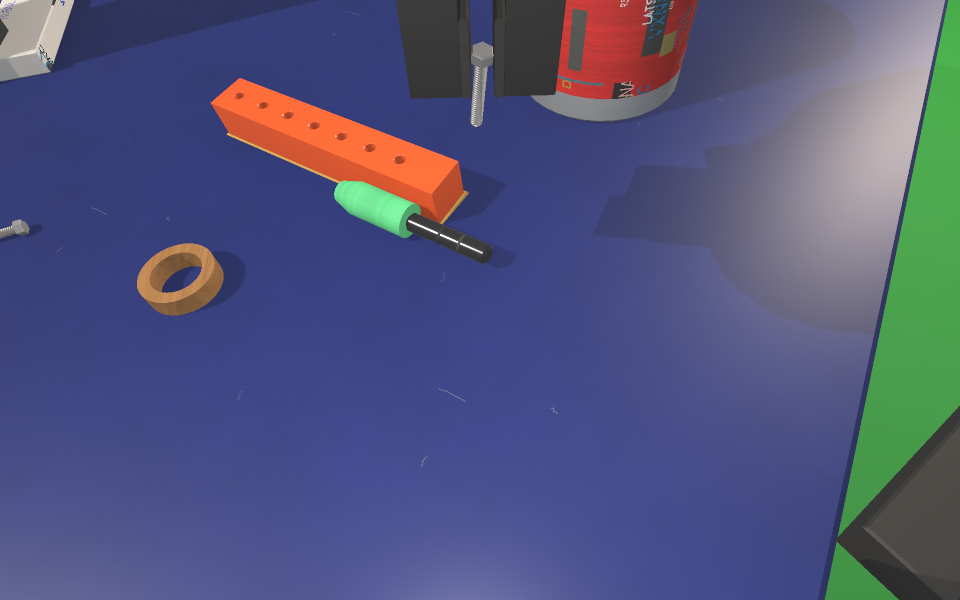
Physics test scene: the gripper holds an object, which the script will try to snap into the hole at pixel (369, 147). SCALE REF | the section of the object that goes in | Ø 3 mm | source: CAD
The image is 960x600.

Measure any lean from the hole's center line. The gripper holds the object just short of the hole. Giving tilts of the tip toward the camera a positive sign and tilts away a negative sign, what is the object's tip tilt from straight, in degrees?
-10.4°
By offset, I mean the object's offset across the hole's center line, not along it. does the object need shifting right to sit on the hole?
no
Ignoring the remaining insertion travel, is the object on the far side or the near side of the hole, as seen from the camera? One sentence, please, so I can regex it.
It is on the near side.
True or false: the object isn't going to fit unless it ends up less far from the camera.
False
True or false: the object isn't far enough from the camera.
True
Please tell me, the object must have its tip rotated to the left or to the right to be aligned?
To the right.
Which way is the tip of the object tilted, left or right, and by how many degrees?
Left, 6.8 degrees
